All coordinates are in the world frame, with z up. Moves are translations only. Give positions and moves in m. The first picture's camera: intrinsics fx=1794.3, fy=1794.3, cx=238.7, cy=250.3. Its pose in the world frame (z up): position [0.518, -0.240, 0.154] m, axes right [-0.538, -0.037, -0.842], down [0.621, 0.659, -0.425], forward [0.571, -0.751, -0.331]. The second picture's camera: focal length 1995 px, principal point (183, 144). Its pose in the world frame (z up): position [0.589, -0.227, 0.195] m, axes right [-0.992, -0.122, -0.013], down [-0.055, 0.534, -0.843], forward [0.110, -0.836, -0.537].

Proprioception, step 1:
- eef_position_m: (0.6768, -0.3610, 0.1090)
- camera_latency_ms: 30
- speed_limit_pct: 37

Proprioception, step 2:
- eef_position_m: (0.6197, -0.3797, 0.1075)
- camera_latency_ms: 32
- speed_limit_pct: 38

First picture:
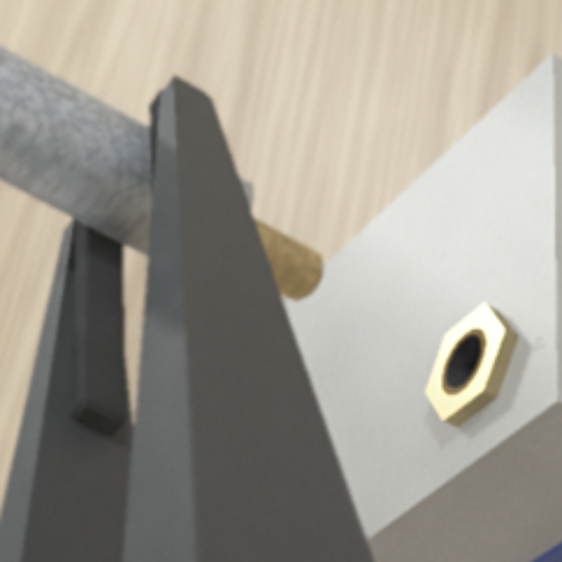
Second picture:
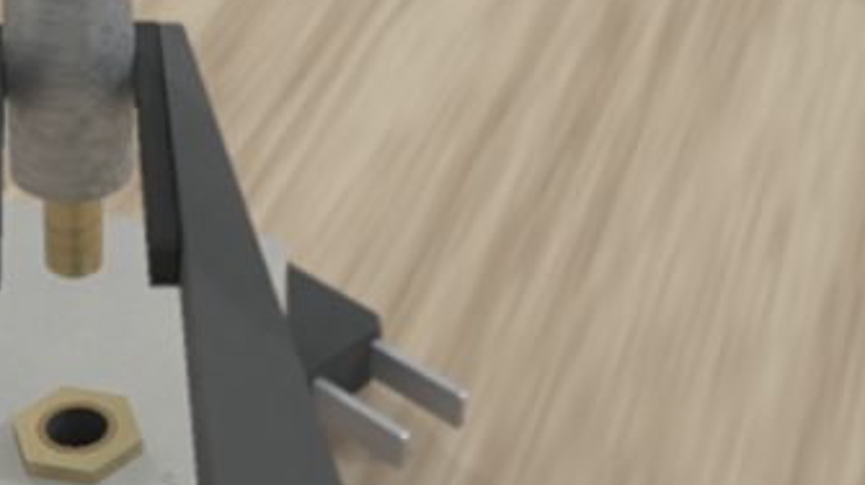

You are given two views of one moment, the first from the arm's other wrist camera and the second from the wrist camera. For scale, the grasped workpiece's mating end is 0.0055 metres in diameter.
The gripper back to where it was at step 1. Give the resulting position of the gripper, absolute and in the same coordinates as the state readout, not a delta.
(0.6768, -0.3610, 0.1090)
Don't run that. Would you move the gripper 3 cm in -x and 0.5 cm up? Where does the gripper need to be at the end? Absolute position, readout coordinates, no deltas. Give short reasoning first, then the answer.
Now at (0.6197, -0.3797, 0.1075)
Move by (-0.0300, 0.0000, 0.0050)
x: 0.6197 - 0.0300 = 0.5897
y: -0.3797 + 0.0000 = -0.3797
z: 0.1075 + 0.0050 = 0.1125
Final answer: (0.5897, -0.3797, 0.1125)
